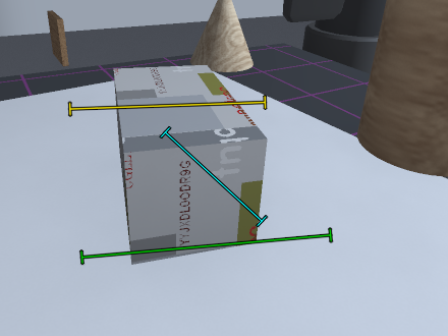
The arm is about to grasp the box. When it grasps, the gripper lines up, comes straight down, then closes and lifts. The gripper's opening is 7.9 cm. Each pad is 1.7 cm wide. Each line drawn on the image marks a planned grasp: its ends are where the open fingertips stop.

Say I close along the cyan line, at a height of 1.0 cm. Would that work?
No.
